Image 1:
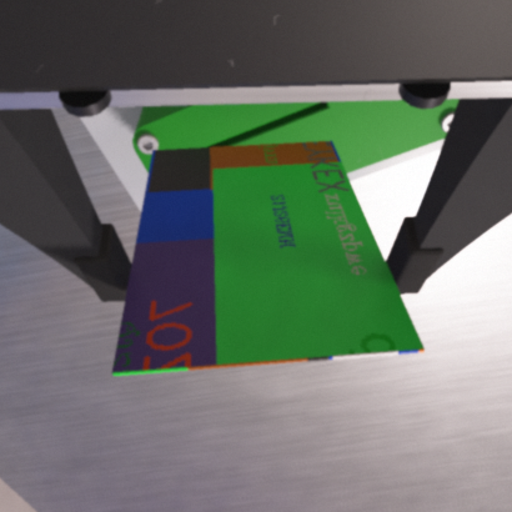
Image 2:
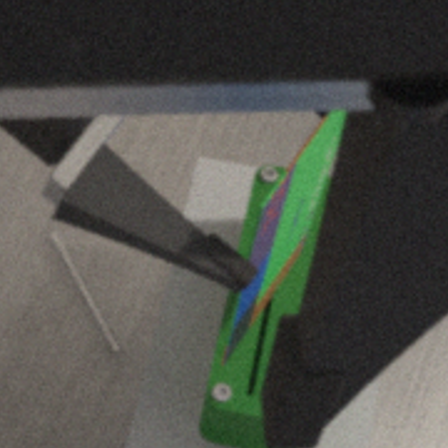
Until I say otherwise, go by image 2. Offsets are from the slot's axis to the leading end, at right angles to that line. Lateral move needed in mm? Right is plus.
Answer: 2.4 mm
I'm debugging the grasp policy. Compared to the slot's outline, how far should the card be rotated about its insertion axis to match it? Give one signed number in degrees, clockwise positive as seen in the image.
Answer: -20°
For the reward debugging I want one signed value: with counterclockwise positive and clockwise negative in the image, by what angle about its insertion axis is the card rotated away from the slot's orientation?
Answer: -20°
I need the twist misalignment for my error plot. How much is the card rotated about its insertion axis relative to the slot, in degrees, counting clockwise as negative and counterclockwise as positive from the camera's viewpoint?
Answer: -20°
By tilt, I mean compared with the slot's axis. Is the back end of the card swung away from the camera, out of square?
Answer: Yes
